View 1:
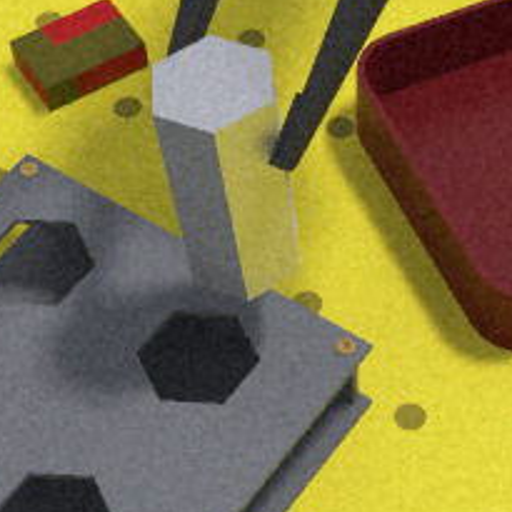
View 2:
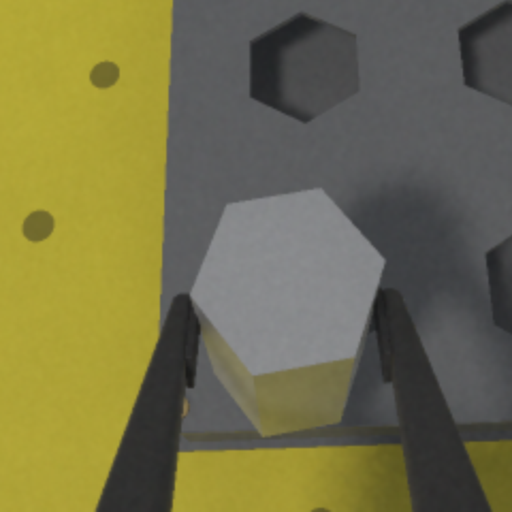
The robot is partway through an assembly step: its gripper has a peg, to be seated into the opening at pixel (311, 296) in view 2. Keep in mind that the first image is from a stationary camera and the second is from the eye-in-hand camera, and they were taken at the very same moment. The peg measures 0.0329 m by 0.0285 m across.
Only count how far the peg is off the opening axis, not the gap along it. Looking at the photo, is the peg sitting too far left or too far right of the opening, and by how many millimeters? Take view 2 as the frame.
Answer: Too far left, 3 mm
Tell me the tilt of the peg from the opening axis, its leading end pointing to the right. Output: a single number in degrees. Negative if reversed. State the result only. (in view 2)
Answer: -5
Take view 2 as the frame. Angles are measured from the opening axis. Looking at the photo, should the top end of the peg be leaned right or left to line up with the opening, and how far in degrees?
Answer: Left, 5°
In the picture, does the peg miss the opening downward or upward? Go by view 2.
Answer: It misses downward in the picture.
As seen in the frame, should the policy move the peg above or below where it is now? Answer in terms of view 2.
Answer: Above
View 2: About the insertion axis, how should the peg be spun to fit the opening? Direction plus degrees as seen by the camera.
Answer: CCW 21°
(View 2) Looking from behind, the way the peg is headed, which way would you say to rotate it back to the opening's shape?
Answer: Counterclockwise.
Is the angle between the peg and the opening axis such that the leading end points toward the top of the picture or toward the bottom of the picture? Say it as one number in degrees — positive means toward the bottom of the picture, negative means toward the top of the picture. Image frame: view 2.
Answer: 0
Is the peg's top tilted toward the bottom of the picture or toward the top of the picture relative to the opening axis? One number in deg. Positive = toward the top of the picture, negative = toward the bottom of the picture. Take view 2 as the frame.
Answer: 0
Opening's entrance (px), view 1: (198, 356)
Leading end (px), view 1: (245, 253)
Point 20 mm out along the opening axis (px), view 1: (191, 314)
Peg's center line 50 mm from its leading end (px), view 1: (219, 121)
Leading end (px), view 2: (289, 359)
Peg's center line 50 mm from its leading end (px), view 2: (288, 298)
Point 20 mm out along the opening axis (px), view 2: (305, 273)
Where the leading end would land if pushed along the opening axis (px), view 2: (299, 383)
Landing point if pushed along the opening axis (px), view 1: (251, 311)
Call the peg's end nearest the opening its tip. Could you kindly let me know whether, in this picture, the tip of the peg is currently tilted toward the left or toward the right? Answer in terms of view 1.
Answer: The tip is tilted toward the right.
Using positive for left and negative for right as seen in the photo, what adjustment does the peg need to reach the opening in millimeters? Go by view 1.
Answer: +16 mm
